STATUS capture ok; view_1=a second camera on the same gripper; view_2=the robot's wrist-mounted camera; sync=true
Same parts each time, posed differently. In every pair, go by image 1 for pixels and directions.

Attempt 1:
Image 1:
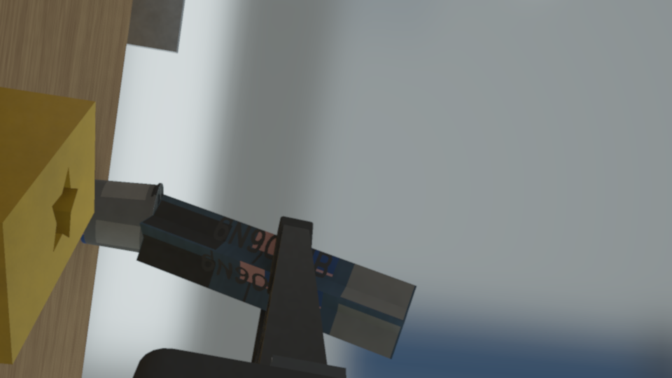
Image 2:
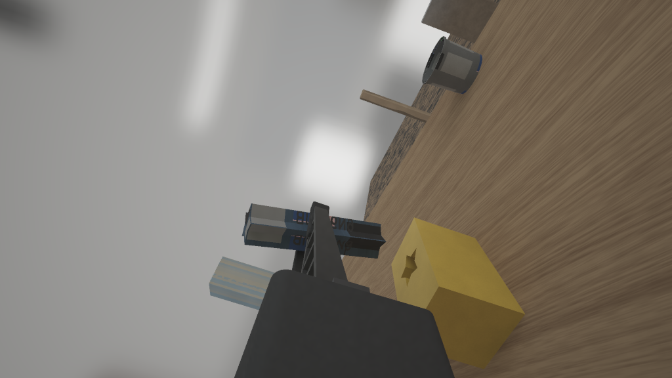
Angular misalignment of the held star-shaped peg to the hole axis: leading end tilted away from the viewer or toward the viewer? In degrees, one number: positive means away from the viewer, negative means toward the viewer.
17

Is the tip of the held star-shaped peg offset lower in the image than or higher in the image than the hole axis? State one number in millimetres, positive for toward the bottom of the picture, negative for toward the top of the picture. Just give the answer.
2.3

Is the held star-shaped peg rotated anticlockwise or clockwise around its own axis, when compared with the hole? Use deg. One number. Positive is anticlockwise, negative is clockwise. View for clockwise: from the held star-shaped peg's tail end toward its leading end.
-1

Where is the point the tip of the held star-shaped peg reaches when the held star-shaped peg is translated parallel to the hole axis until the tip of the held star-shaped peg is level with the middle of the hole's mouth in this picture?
[71, 218]

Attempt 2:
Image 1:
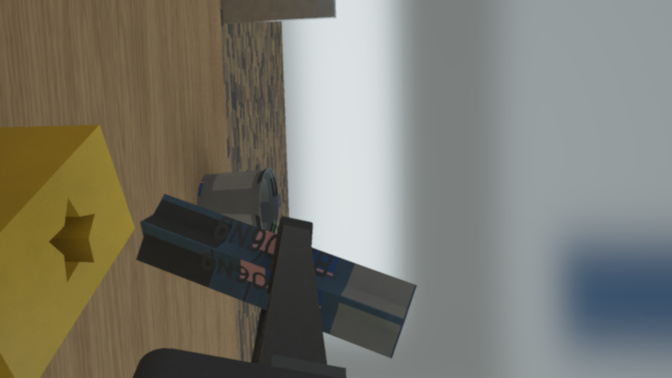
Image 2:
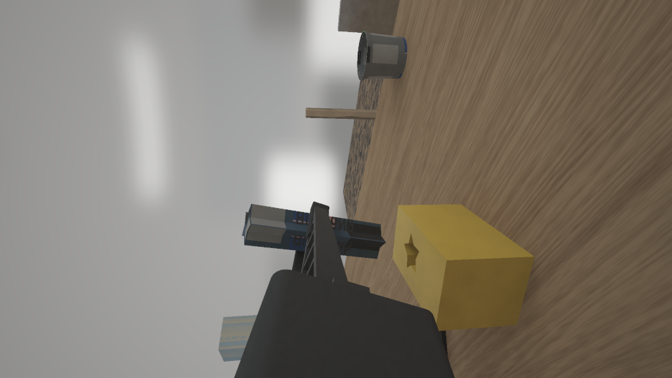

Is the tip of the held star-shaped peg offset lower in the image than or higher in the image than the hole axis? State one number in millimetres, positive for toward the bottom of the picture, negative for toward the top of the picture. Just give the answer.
-3.9

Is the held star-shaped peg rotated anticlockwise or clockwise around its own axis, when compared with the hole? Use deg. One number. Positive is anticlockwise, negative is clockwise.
-12

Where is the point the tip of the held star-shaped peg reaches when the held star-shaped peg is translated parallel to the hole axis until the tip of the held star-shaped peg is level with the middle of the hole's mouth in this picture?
[95, 228]

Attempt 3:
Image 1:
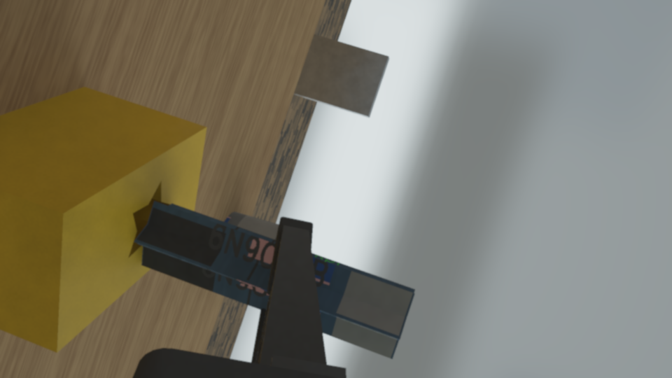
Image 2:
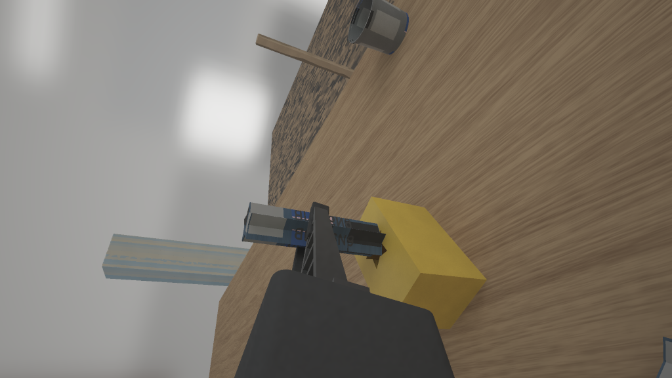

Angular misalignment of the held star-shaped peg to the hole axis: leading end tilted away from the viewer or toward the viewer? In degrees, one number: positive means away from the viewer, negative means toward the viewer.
0

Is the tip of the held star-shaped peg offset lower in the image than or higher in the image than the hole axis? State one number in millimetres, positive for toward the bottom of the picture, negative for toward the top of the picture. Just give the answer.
2.5

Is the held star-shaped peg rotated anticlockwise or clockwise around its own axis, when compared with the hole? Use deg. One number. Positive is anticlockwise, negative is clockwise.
27

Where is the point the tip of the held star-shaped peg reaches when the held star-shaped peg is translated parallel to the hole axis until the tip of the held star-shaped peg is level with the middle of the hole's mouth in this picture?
[152, 229]

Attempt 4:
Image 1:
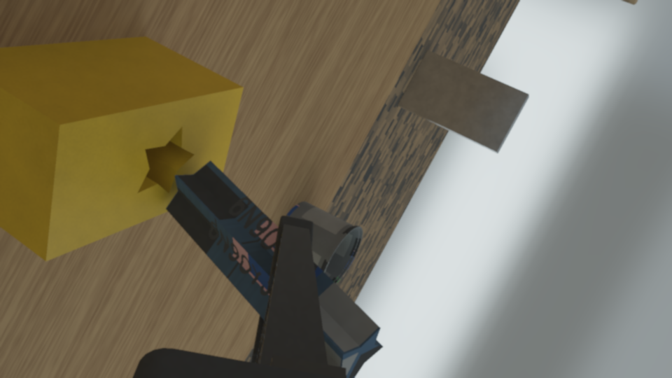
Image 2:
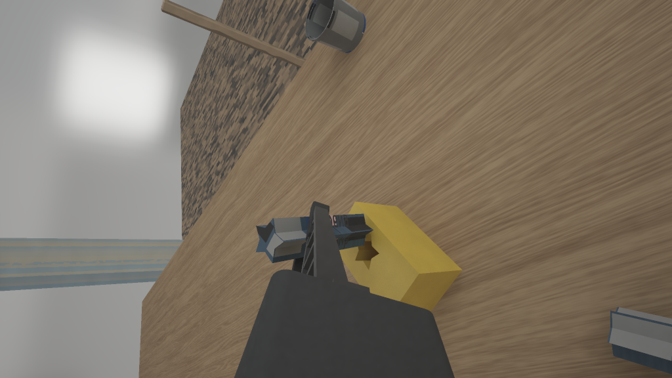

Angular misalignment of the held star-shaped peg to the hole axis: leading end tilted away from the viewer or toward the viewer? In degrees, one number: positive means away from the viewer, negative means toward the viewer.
9

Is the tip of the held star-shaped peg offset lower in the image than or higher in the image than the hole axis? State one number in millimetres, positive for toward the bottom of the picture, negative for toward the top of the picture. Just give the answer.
2.4

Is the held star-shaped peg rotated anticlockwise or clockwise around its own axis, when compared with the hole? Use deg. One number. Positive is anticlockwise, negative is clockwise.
0

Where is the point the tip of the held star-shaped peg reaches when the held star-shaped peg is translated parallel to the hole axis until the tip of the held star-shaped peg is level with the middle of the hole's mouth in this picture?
[184, 182]

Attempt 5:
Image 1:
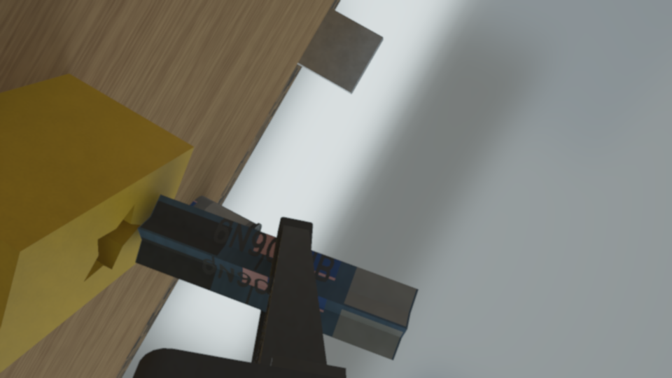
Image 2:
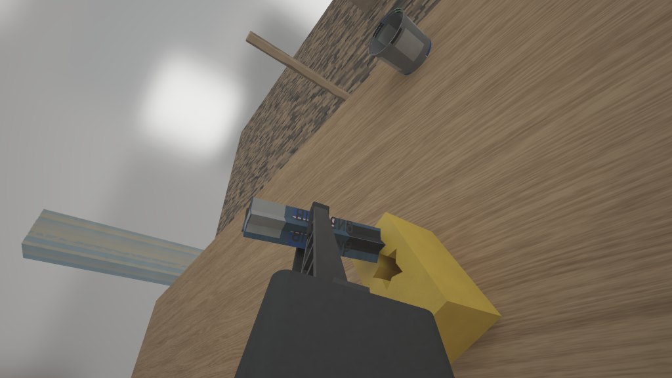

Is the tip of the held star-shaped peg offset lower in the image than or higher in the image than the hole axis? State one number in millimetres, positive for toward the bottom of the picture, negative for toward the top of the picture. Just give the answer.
-10.4

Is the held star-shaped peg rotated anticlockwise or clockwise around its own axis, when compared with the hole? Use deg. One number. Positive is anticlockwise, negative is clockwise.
8

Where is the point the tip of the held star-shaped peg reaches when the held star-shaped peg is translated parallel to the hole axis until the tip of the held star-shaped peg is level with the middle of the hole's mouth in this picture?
[146, 224]

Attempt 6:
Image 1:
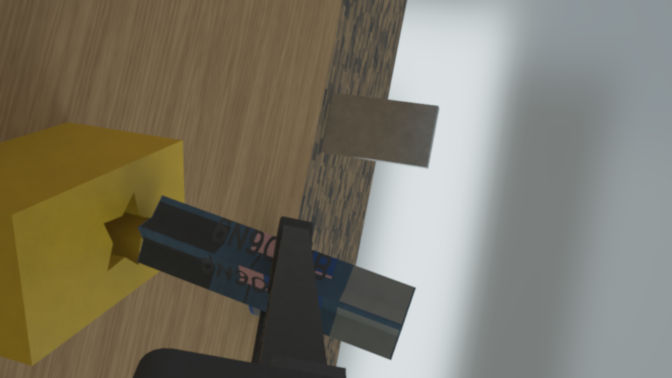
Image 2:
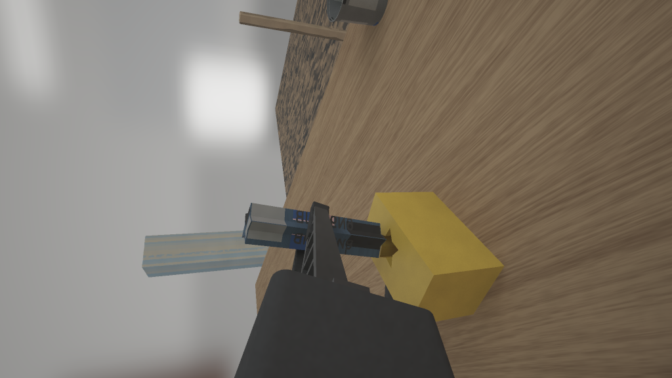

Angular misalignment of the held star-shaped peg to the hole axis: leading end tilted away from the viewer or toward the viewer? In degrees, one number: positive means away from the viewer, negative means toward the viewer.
-8

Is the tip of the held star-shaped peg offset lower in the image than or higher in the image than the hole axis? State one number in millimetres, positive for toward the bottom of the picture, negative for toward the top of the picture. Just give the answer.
-3.5

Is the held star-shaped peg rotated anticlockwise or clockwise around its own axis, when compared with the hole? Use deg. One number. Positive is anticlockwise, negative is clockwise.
10

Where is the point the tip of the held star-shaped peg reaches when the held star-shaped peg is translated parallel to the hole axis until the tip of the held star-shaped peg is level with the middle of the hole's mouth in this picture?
[141, 226]
